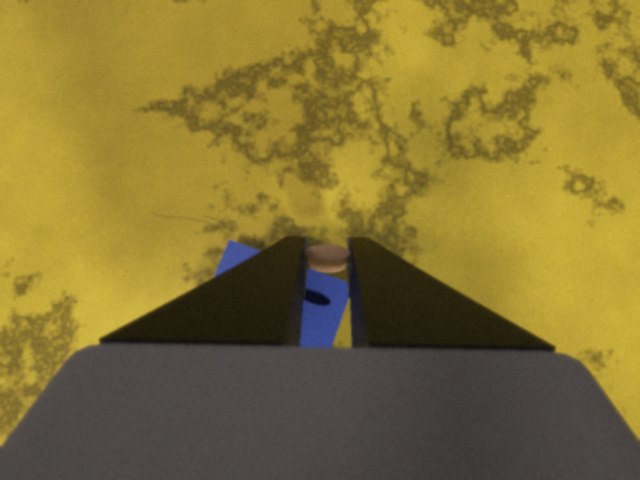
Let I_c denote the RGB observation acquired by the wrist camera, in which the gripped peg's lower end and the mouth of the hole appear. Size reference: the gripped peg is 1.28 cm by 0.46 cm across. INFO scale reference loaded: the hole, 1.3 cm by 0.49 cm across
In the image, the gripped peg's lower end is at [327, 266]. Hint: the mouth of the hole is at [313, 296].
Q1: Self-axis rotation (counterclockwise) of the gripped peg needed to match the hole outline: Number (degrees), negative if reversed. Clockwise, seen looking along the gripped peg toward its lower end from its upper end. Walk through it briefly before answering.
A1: Across its lower end, its midline runs from [309, 265] to [344, 266]
Matched to the hole, that would run from [310, 260] to [343, 272]
So it's rolled about 19° counterclockwise
Answer: -19
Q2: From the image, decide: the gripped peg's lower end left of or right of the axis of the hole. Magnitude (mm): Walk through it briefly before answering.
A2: Lower end at [327, 266], hole at [313, 296]
Gap along the axis ≈ 6.2 mm
Pushed straight in, it lands at [327, 268]
Its miss has a component of 13.8 px right
Scale that way ≈ 2.75 px/mm
Offset = 13.8 / 2.75 = 5.0 mm
Answer: right, 5.0 mm
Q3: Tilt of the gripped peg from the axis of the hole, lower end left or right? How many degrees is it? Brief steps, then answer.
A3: Lower end at [327, 266]
30 mm back along its center line: [327, 254]
If it were straight, that would be at [327, 253]
The difference has a component of 0.3 px left
At about 3.42 px/mm, that's 0.3 / 3.42 = 0.1 mm
Its upper end leans asin(0.1 / 30) = 0° that way
Answer: 0°
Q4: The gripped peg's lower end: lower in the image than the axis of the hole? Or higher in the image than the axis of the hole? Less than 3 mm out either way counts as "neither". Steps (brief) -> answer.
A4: Lower end at [327, 266], hole at [313, 296]
Gap along the axis ≈ 6.2 mm
Pushed straight in, it lands at [327, 268]
Its miss has a component of 28.7 px up in the image
Scale that way ≈ 2.75 px/mm
Offset = 28.7 / 2.75 = 10.4 mm
Answer: higher
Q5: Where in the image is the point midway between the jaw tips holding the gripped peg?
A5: [327, 251]
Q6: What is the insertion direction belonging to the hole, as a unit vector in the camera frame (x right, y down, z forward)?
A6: [0.01, 0.17, 0.98]
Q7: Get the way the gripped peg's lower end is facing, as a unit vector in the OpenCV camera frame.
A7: [0.01, 0.17, 0.99]
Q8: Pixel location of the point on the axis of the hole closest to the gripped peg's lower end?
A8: [313, 295]
